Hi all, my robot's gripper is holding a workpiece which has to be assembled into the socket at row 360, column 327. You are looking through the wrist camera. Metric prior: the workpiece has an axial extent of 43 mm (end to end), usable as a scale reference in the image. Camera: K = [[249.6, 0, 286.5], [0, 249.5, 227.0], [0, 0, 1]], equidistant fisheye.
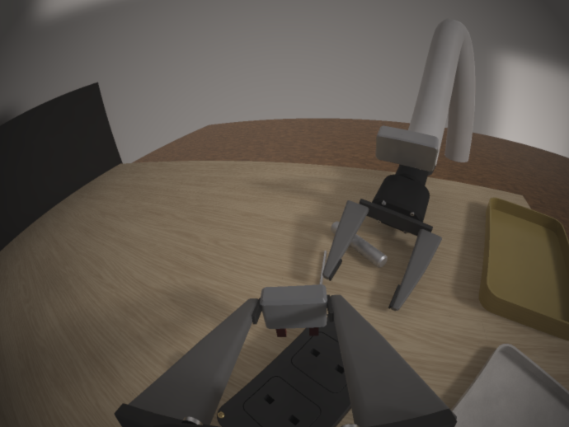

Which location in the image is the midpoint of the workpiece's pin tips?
(298, 334)
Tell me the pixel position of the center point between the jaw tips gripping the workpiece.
(294, 300)
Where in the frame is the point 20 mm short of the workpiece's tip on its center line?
(295, 317)
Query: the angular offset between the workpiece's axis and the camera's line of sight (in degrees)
34
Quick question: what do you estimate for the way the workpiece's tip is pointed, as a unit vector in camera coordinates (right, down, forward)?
[0.10, 0.85, 0.51]
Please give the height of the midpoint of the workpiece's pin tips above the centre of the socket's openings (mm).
13
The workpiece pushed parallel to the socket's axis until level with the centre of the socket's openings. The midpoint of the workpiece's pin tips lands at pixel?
(299, 342)
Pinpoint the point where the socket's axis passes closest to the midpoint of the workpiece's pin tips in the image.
(327, 353)
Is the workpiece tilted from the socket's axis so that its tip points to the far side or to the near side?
Near side
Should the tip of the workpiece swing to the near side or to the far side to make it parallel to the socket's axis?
Far side
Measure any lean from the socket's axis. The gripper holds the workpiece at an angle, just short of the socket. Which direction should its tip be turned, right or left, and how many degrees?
Right, 2 degrees
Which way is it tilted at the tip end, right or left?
left
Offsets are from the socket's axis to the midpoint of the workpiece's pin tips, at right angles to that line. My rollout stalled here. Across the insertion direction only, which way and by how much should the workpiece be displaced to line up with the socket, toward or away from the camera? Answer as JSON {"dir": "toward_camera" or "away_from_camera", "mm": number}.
{"dir": "toward_camera", "mm": 17}
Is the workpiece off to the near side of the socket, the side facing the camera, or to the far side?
far
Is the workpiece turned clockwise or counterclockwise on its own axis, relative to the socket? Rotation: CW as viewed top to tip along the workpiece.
Counterclockwise
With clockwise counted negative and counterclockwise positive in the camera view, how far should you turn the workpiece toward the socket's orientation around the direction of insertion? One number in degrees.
-41°
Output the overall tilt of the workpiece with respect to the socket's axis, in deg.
5
